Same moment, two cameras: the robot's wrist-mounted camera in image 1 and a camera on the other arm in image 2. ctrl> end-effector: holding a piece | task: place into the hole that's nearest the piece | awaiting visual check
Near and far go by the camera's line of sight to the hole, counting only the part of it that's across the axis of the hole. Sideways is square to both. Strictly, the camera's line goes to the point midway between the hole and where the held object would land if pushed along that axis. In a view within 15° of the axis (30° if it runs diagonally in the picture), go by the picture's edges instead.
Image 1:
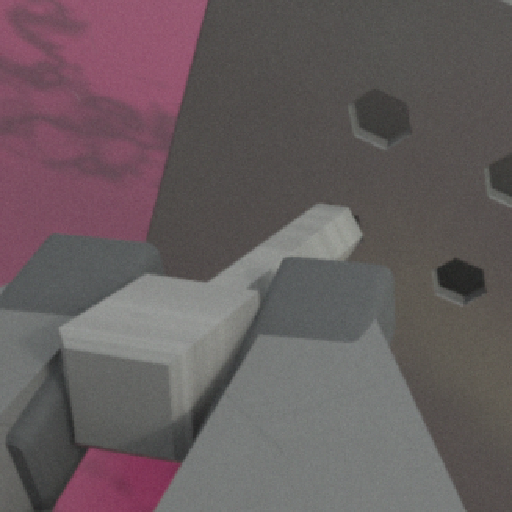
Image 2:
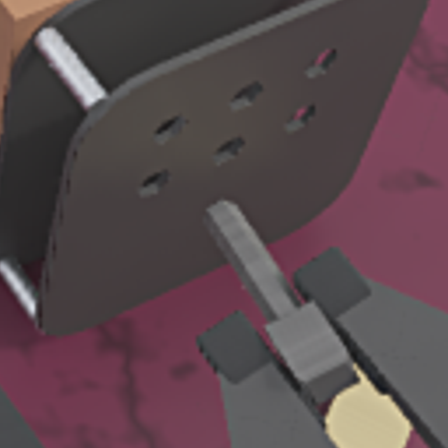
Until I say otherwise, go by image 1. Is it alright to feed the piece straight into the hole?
Not yet. Tilt the piece's rear end 12 deg to the right and 12 deg further from the camera, pivoting on its tip. Twist it 22 deg clockwise, as seen from its rear end. Move the piece 0.53 cm nearer to the camera. Then slide it straight in.
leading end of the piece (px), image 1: (334, 230)
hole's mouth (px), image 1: (380, 119)
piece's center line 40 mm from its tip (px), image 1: (150, 380)
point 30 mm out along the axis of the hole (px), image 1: (320, 257)
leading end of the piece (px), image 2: (218, 212)
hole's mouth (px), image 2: (169, 129)
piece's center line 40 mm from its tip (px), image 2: (320, 365)
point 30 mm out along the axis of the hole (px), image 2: (262, 245)
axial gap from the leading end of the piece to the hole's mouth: 1.79 cm
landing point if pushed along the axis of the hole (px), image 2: (165, 145)
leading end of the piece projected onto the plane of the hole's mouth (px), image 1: (367, 153)
